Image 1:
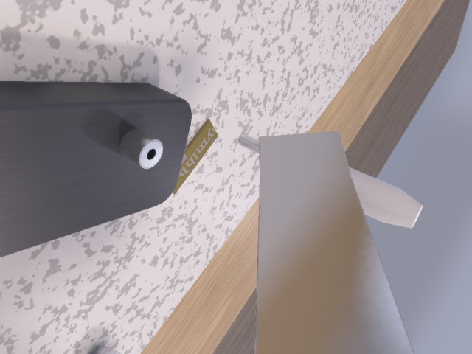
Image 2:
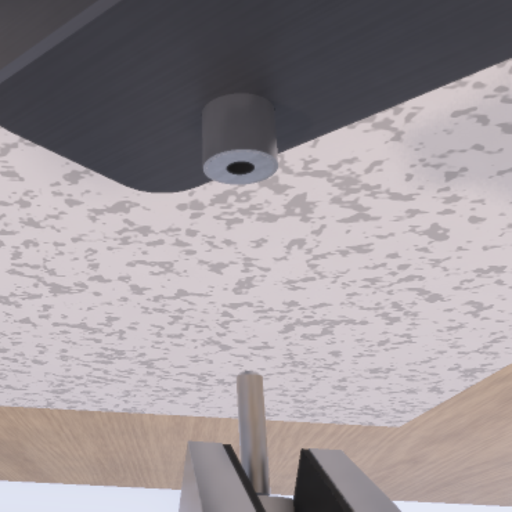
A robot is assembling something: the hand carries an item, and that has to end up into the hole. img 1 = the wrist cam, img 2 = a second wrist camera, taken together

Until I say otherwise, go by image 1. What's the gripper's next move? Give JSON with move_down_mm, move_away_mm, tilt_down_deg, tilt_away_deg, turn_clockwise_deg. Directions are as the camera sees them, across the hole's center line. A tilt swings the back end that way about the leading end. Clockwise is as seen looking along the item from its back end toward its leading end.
{"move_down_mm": 18.4, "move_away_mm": -4.6, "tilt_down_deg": 2, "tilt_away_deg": 0, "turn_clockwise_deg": 0}
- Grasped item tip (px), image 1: (241, 139)
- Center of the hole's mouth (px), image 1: (151, 154)
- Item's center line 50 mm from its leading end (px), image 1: (390, 205)
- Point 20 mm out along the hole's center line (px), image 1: (194, 179)
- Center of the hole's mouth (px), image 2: (240, 167)
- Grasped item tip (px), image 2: (249, 373)
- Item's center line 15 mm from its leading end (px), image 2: (255, 476)
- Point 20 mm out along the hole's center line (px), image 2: (246, 295)
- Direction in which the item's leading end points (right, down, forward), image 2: [0.04, -0.89, 0.45]
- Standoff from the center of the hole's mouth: 25.8 mm
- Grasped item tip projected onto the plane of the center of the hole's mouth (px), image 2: (241, 221)
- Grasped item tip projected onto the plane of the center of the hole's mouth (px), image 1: (183, 111)
